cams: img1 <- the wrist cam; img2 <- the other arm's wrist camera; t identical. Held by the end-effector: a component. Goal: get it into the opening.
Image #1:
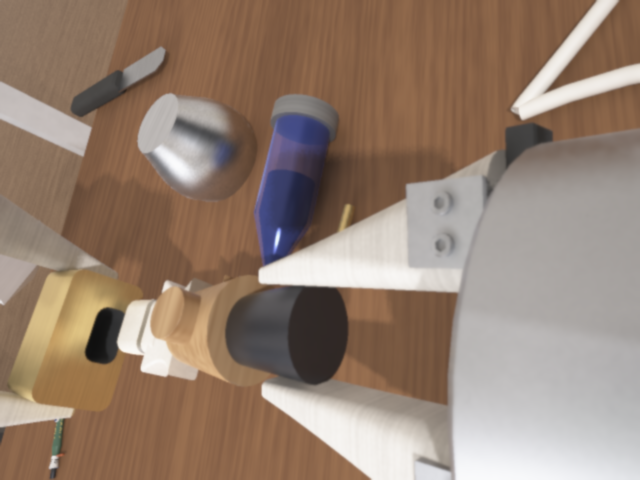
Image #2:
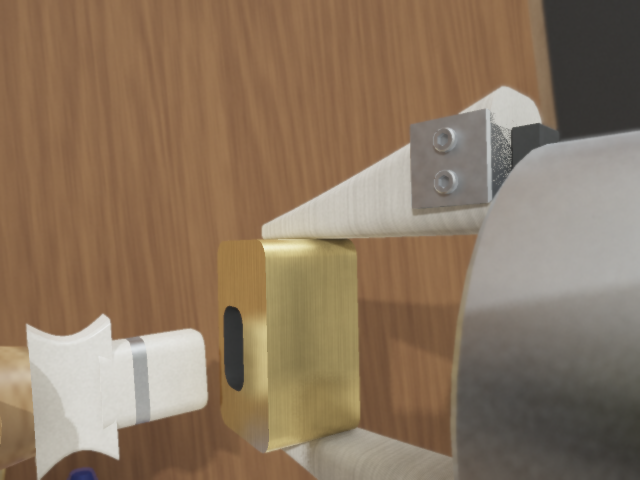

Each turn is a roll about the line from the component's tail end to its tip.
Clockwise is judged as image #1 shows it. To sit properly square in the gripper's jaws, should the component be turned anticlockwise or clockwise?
anticlockwise
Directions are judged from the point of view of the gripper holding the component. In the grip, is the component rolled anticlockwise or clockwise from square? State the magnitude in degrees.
22° clockwise
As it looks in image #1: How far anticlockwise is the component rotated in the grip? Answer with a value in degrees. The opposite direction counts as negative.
-22
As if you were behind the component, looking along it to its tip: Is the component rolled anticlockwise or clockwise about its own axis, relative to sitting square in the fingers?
clockwise
